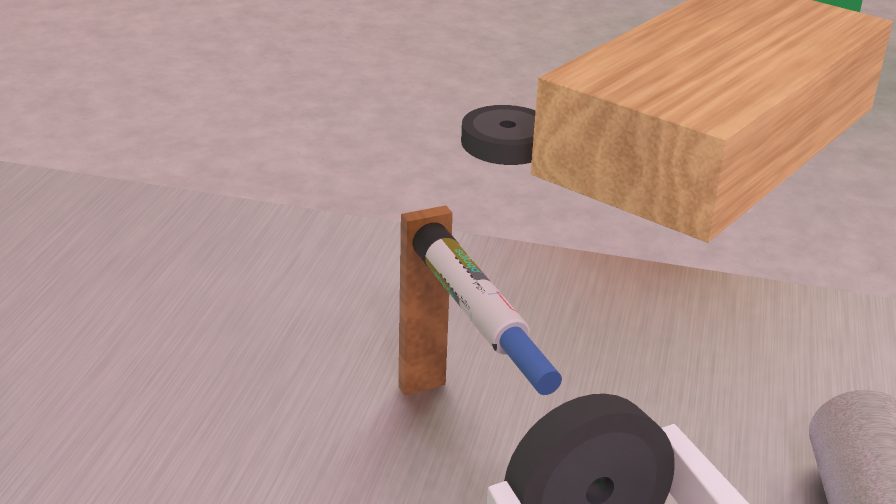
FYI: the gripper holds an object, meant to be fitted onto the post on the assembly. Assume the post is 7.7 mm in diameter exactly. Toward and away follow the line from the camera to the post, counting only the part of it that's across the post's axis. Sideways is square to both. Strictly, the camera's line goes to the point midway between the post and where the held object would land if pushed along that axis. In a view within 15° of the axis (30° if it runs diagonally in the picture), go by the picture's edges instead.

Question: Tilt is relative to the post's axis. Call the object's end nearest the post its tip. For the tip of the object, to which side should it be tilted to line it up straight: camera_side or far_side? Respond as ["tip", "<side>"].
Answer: ["tip", "camera_side"]

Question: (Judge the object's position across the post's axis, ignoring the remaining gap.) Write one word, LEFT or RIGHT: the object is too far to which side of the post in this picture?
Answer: LEFT

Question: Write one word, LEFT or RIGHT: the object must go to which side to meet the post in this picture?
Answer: RIGHT

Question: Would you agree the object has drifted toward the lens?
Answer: No

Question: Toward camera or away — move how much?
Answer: 8 mm toward the camera.

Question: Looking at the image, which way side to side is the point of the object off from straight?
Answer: Left

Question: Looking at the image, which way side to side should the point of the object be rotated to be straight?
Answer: Right

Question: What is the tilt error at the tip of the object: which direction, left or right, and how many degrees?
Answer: Left, 4°
